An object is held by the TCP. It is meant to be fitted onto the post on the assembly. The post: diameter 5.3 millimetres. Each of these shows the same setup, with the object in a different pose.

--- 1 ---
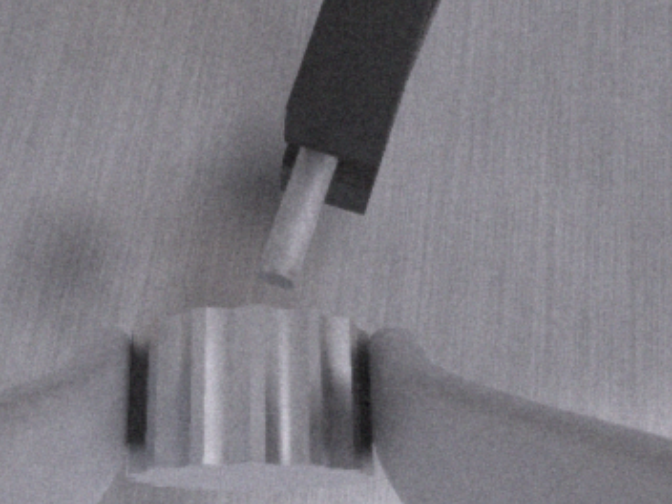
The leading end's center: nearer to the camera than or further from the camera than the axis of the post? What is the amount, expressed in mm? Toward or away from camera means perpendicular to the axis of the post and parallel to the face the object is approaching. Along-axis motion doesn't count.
4.3 mm further
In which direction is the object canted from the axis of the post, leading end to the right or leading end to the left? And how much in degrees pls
19 degrees left
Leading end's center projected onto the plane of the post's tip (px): (267, 287)

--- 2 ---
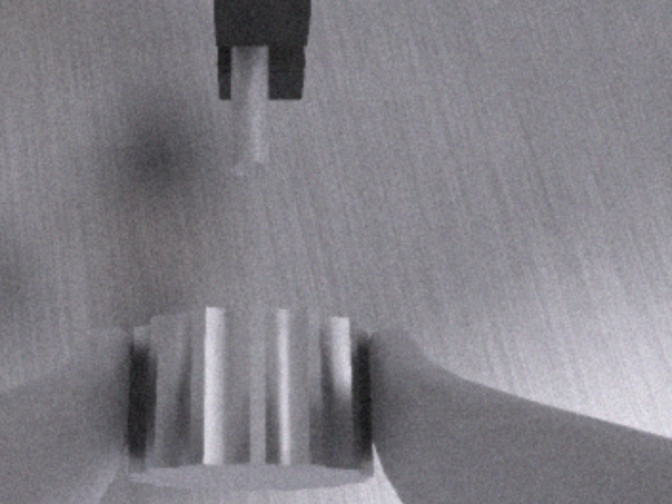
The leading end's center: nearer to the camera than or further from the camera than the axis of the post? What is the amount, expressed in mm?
0.0 mm
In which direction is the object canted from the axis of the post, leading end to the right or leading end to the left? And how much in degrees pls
0 degrees
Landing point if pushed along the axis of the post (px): (249, 170)

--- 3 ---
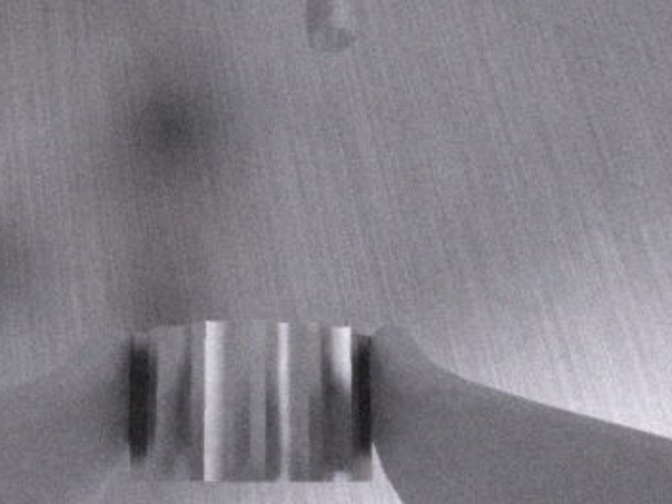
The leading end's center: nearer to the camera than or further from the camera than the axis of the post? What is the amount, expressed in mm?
31.1 mm further
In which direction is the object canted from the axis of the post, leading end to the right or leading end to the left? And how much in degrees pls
0 degrees
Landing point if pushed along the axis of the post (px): (250, 160)

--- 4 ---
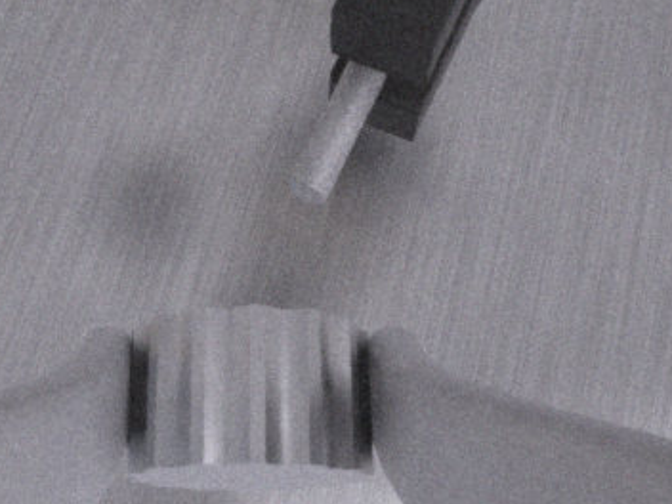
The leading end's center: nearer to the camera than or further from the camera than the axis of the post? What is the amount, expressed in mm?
10.7 mm further
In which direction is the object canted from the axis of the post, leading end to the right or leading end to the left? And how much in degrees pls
25 degrees left
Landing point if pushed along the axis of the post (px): (306, 222)
